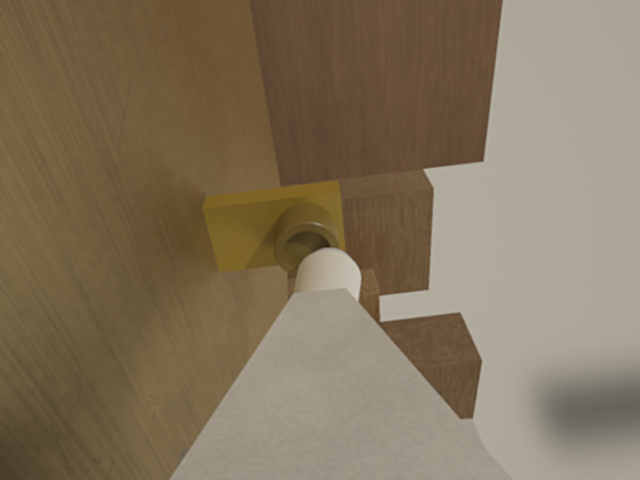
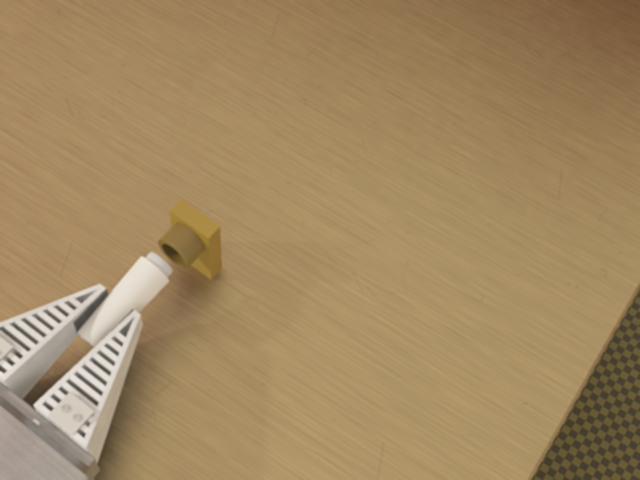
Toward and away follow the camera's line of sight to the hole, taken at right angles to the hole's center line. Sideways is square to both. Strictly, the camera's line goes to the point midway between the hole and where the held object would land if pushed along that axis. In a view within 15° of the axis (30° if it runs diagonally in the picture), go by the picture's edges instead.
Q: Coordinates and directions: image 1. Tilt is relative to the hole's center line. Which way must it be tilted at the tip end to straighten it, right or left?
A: left
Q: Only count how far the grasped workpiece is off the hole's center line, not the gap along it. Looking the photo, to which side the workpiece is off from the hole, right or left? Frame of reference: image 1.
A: Right
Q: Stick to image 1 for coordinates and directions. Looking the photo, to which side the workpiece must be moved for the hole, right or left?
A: Left
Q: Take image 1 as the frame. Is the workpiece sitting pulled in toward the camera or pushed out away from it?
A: Pushed out away from the camera, 1.0 mm.
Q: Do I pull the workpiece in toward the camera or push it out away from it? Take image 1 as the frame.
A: Pull it in toward the camera, 1.0 mm.
